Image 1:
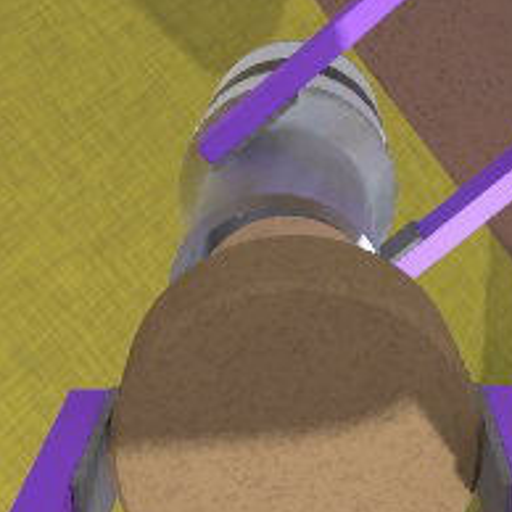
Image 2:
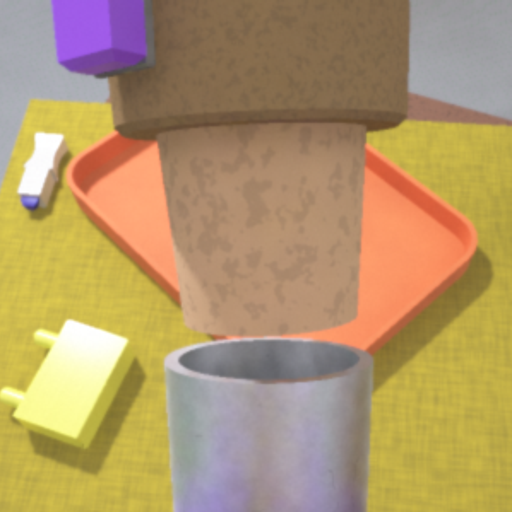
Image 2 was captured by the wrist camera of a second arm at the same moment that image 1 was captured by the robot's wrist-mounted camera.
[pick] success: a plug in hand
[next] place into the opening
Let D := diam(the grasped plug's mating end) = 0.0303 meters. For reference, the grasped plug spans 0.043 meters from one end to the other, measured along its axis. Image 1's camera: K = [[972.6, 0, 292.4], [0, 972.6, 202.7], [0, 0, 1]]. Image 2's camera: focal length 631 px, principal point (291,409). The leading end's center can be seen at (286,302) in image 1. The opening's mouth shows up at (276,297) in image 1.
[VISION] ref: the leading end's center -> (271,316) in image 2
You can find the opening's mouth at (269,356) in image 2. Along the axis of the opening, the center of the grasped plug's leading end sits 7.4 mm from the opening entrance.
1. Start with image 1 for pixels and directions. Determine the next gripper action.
Swing the plug's back end 3 degrees to the left, pivoting on its leading end. Shift the plug 0.0017 m to the left and 0.0025 m further from the camera. Then push it straight in.
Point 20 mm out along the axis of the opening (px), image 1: (270,352)
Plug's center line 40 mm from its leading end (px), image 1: (296,440)
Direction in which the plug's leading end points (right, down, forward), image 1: [-0.04, -0.30, 0.95]
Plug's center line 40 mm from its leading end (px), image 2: (257,36)
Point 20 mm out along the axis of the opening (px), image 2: (268,236)
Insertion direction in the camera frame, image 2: [0.00, 0.95, 0.30]
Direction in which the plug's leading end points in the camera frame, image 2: [0.04, 0.94, 0.34]
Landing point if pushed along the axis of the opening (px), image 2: (271,360)
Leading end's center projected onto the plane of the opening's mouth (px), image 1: (288,283)
